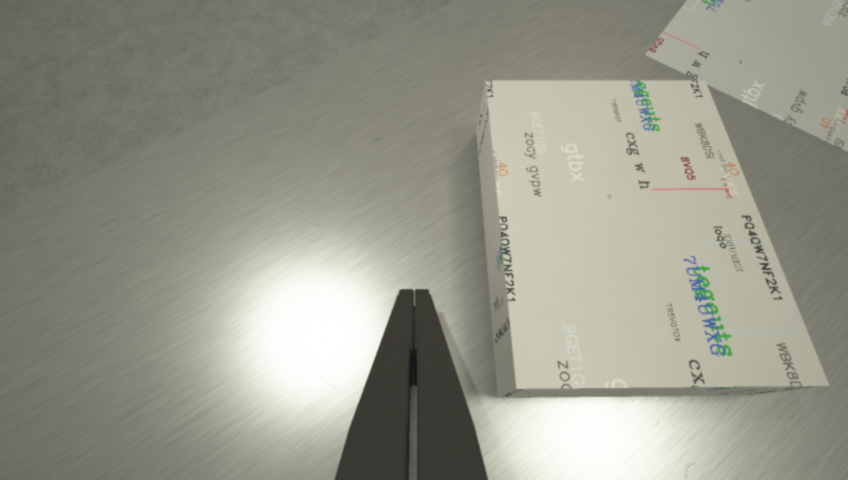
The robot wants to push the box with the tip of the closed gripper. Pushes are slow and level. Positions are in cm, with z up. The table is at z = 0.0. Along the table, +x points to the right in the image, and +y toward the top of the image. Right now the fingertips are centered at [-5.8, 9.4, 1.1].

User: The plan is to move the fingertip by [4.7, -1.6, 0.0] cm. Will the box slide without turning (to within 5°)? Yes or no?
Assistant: No

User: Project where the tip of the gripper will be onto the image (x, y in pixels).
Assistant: [553, 353]

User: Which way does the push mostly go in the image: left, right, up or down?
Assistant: right

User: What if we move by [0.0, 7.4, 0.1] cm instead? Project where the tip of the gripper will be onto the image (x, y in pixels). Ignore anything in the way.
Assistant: [416, 135]
